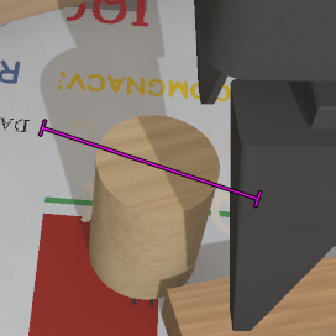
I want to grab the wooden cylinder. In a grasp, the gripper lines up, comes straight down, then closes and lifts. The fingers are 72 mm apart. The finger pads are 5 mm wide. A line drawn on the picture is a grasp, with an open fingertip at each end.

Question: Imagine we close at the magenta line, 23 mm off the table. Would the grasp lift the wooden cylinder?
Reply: No.
